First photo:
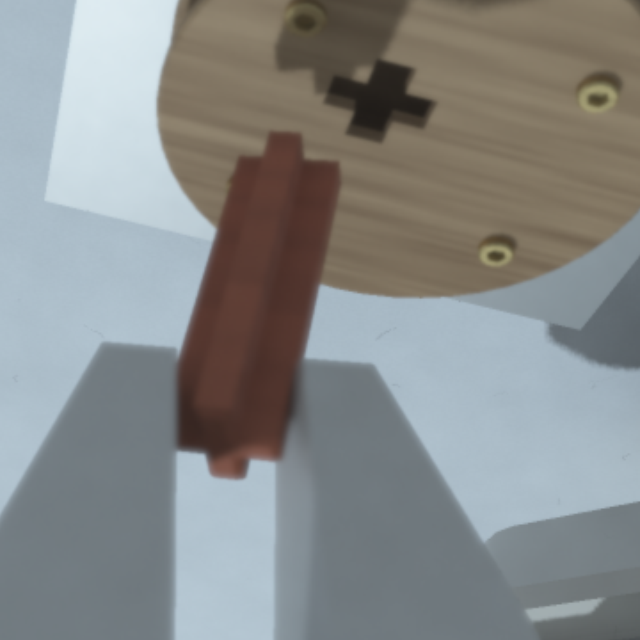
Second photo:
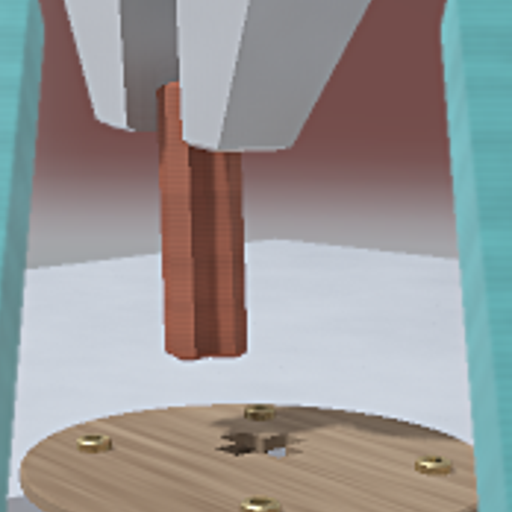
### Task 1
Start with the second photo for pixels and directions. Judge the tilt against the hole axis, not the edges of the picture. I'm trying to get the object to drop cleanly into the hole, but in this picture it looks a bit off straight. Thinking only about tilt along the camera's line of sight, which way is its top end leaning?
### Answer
Away from the camera

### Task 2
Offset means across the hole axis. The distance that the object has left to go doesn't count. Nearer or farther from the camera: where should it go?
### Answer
nearer

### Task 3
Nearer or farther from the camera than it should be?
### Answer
farther

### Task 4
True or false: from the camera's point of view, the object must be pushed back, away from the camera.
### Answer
False

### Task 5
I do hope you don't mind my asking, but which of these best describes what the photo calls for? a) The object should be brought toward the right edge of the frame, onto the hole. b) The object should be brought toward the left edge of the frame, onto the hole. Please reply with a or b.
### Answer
a

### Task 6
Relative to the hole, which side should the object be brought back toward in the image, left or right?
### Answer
Right

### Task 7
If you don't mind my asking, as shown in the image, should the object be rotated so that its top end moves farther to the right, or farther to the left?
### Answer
Its top end should move 2.9° farther to the right.
